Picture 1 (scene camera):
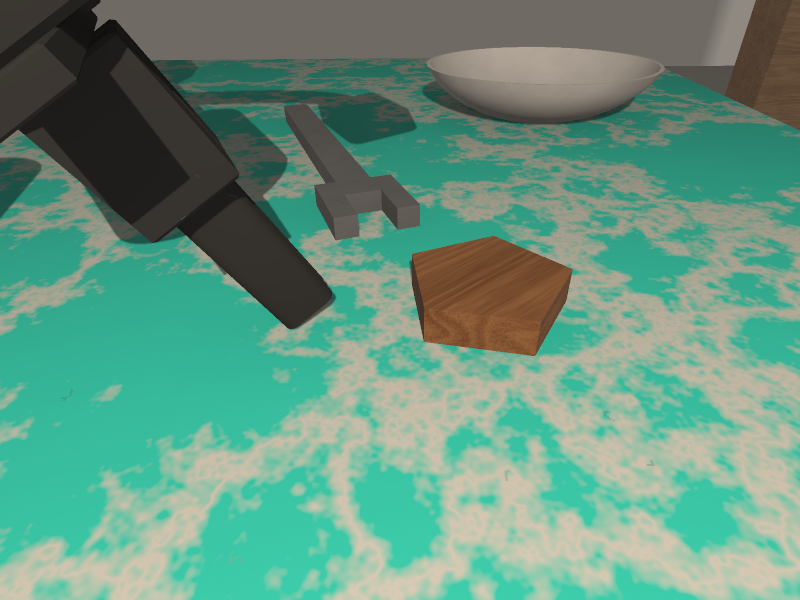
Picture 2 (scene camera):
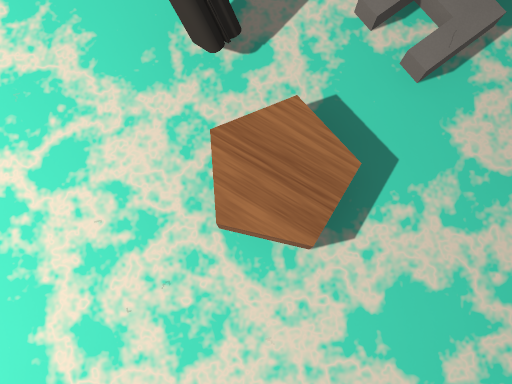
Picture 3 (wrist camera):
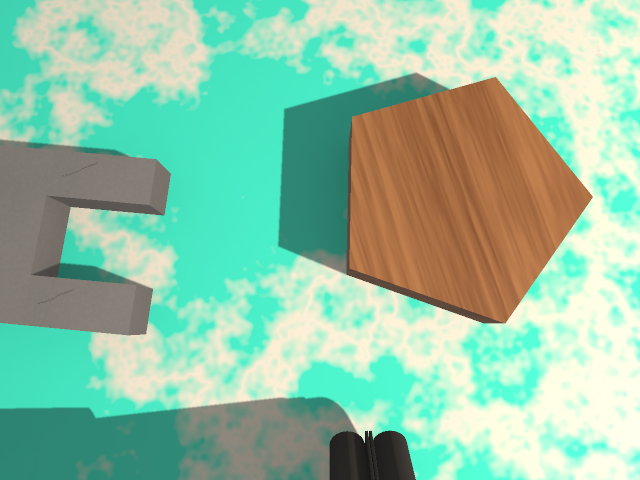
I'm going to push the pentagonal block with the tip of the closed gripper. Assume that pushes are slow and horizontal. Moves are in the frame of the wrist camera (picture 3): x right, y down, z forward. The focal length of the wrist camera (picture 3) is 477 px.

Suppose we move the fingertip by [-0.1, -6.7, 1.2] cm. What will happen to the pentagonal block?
It slides, and turns clockwise by about 45° (seen from above).
